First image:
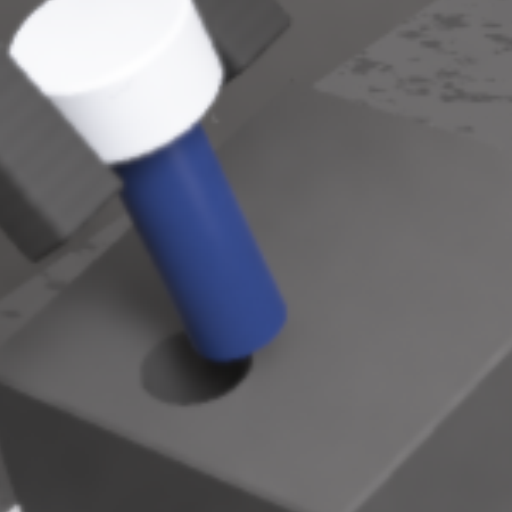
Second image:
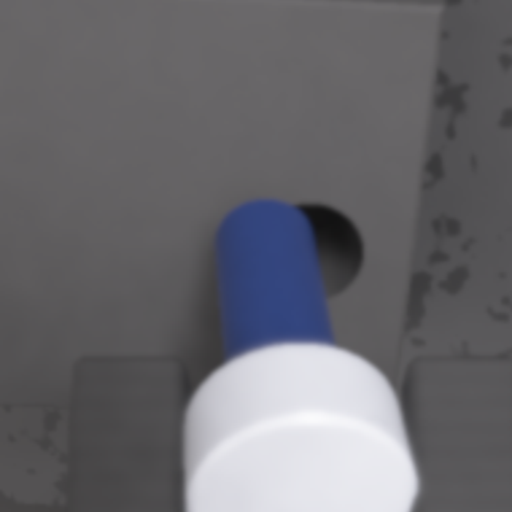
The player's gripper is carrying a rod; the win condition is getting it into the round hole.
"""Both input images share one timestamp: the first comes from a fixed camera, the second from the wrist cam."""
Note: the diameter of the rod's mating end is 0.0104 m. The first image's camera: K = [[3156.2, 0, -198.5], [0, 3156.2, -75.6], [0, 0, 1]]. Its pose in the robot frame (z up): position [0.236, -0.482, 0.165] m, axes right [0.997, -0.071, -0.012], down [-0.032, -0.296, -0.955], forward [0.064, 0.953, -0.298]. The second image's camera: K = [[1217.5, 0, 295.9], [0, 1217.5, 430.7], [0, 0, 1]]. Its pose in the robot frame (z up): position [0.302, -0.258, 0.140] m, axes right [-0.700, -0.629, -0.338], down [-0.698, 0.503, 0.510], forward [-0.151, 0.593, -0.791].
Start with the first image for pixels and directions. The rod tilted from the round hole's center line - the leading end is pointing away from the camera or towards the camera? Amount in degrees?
Towards, 2 degrees

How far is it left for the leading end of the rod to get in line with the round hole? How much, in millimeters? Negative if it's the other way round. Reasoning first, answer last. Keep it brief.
Leading end at (238, 324), round hole at (196, 365)
Gap along the axis ≈ 2.6 mm
Pushed straight in, it lands at (244, 343)
Its miss has a component of 52.3 px right
Scale that way ≈ 9.81 px/mm
Offset = 52.3 / 9.81 = 5.3 mm
Answer: 5.3

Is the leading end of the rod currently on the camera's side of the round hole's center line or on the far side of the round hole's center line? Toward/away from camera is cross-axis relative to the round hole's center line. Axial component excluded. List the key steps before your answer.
The first image: leading end at (238, 324), round hole at (196, 365)
The second image: leading end at (264, 242), round hole at (309, 253)
Let g be the gap along the axis, d the offset away from the first image's camera, and s the offset to the right in the first image
s ≈ 5.3 mm
In the first image it looks 2.9 mm out along the axis: 0.77 g + 0.64 d - 0.01 s = 2.9
In the second image it looks -4.7 mm across the axis (right is positive): -0.74 d - 0.67 s = -4.7
Solving: g = 2.5 mm, d = 1.6 mm
Answer: Far side

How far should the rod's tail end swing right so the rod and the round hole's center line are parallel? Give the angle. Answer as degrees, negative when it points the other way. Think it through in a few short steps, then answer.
Leading end at (238, 324)
30 mm back along its center line: (131, 100)
If it were straight, that would be at (175, 91)
The difference has a component of 45.7 px left
At about 10.3 px/mm, that's 45.7 / 10.3 = 4.4 mm
Its tail end leans asin(4.4 / 30) = 8° that way, so its leading end points right
Answer: 8

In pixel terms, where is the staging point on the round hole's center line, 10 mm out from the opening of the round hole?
(175, 291)

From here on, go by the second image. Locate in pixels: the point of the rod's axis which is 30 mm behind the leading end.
(292, 430)

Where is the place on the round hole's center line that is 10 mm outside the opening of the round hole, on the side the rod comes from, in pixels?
(312, 297)

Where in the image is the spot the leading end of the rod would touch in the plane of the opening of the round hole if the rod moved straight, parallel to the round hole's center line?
(264, 231)
